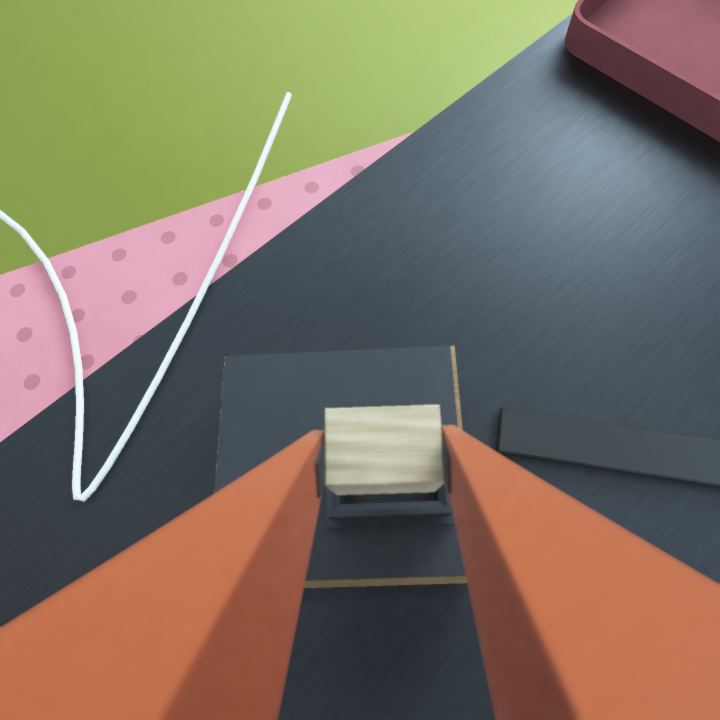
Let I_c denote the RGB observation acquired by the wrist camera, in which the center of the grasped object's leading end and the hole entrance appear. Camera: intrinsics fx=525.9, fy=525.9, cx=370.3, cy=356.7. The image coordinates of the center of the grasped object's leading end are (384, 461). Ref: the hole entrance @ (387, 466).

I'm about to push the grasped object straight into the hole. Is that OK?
No. Swing the grasped object's back end 2° toward the top of the picture, pivoting on its leading end. Then guide it straight in.
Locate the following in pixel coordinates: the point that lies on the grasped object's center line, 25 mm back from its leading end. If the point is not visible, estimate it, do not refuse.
(383, 446)
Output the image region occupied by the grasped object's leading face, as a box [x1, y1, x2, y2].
[336, 428, 434, 495]
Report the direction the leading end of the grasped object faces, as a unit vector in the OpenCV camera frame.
[0.03, 0.32, 0.95]
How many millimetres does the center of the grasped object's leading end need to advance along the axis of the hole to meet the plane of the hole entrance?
Can't tell exactly when looking along the axis: about 9 to 25 mm. A look from the side would settle it.
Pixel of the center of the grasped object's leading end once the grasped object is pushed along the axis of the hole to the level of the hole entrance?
(386, 470)
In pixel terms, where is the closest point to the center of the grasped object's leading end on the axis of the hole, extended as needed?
(386, 457)
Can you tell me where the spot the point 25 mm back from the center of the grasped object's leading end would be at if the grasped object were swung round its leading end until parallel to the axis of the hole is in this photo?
(381, 441)
